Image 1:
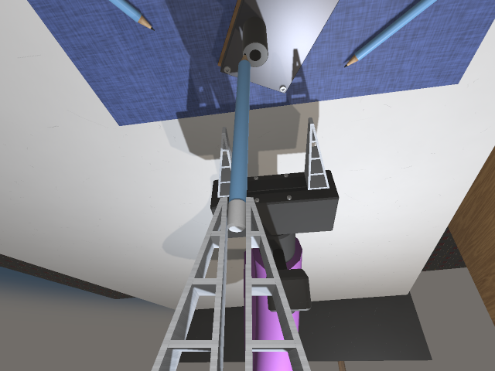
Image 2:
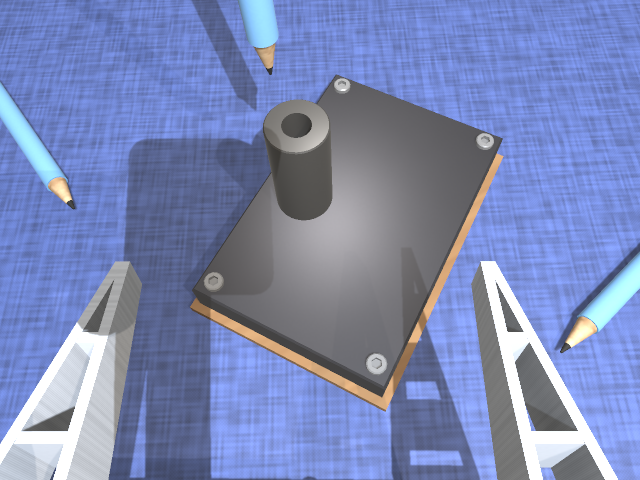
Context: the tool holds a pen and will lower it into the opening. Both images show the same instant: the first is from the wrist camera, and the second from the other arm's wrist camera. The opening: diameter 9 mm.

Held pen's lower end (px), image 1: (245, 53)
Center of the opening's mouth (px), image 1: (255, 55)
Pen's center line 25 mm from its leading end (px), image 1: (243, 75)
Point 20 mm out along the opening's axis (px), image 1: (255, 70)
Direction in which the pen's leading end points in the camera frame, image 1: [0.02, -0.84, 0.55]
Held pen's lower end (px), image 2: (270, 73)
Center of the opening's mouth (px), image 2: (296, 125)
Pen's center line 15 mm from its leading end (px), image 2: (262, 33)
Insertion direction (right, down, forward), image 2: [0.02, 0.44, 0.90]
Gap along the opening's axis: 12 mm
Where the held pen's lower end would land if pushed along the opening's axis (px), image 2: (275, 101)
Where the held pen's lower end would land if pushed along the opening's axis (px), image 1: (245, 44)

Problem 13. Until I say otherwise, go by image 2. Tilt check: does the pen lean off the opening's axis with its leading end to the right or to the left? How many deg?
2° right

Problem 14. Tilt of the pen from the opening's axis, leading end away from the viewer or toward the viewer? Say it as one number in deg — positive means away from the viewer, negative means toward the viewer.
1

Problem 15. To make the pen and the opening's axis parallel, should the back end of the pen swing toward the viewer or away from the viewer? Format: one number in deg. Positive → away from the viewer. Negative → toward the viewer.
1

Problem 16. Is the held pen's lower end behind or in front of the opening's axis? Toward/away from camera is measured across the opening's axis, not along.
Behind

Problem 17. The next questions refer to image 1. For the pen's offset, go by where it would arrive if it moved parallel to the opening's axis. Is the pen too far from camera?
No

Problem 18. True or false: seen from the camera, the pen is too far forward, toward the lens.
True
